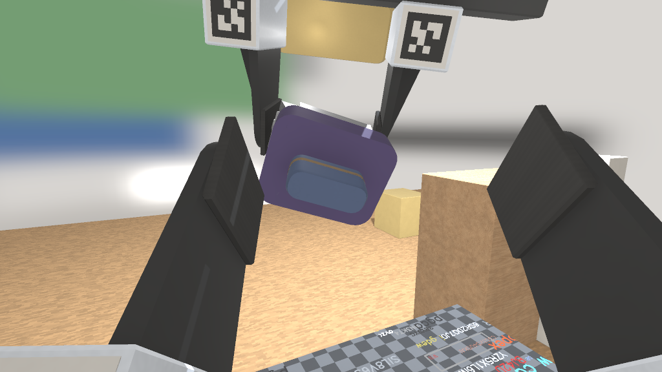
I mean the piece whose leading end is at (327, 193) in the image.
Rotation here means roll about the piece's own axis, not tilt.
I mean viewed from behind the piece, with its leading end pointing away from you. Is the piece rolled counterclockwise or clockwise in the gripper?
counterclockwise
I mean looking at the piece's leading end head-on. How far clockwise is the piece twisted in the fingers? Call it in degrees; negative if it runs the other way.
+13
